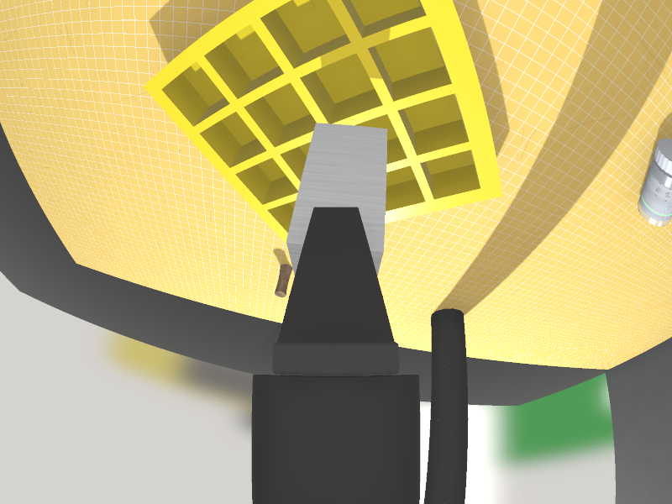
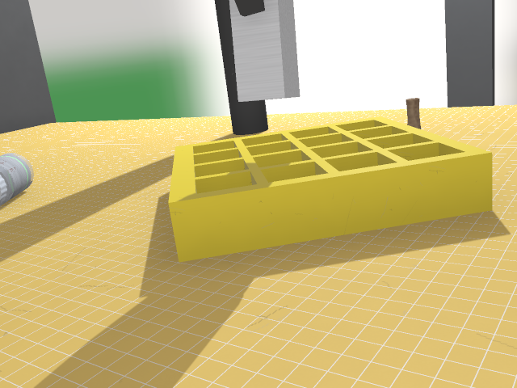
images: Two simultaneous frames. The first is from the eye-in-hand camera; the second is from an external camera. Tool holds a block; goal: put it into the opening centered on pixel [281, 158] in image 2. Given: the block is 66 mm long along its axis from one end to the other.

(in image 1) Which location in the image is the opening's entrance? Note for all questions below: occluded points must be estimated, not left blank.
[341, 90]
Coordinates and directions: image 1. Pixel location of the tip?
[350, 151]
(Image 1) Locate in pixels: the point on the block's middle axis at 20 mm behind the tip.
[346, 180]
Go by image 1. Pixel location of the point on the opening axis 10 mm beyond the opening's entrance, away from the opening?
[340, 98]
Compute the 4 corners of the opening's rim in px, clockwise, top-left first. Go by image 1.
[299, 77], [356, 52], [383, 105], [329, 124]
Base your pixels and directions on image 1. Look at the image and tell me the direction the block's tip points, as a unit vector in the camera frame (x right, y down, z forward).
[0.12, -0.86, 0.50]
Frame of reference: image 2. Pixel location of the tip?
[269, 99]
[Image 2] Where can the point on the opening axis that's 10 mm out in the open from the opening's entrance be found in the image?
[279, 143]
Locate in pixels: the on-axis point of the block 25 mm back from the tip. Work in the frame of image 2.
[266, 62]
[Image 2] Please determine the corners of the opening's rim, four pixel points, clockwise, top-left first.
[252, 157], [300, 150], [312, 159], [258, 167]
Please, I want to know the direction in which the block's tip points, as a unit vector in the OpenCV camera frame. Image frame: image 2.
[0.08, 0.98, 0.17]
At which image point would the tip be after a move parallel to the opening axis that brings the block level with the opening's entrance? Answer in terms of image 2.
[276, 153]
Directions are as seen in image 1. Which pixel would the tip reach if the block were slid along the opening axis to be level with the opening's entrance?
[355, 114]
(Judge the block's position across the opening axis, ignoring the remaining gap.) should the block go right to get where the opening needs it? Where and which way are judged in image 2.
yes
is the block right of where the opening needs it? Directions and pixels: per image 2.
no
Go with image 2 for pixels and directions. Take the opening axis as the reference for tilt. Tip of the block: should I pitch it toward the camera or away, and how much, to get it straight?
Away, 6°
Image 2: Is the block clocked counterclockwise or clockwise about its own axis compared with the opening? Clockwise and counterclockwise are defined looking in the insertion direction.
clockwise
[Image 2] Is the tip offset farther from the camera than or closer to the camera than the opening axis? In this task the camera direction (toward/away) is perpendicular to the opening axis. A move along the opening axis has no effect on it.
farther
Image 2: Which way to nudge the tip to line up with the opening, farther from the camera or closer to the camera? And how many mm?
17 mm closer
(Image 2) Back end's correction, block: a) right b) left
b
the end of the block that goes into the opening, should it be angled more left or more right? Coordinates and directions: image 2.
right
